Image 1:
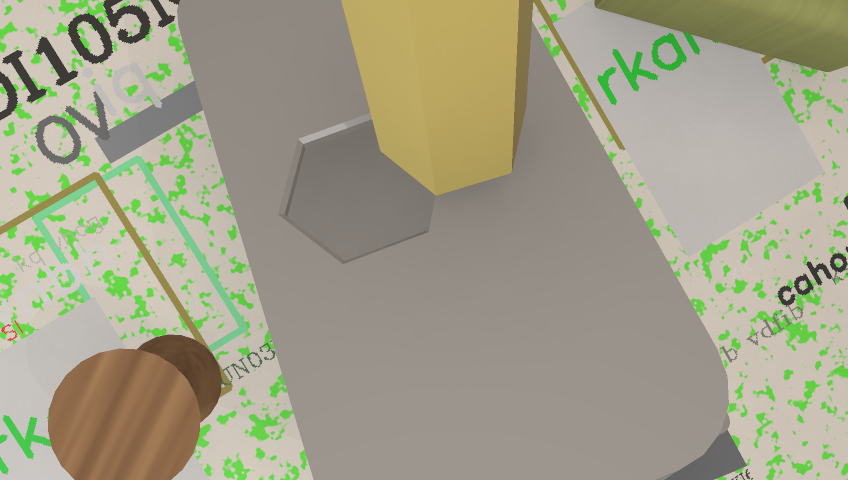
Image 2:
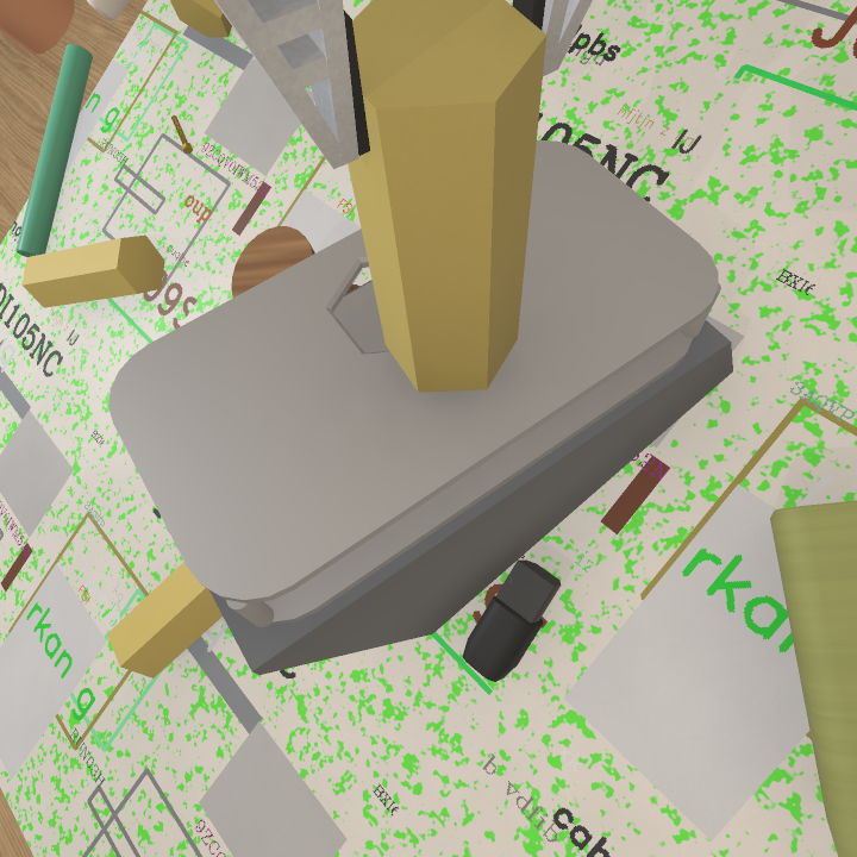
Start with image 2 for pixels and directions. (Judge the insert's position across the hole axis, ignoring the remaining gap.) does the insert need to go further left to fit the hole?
yes
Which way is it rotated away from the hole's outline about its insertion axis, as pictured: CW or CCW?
CW
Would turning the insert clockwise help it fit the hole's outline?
No.
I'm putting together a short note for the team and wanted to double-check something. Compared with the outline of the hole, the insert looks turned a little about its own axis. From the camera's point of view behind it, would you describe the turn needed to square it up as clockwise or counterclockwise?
Counterclockwise
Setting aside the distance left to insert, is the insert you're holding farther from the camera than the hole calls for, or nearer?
Nearer
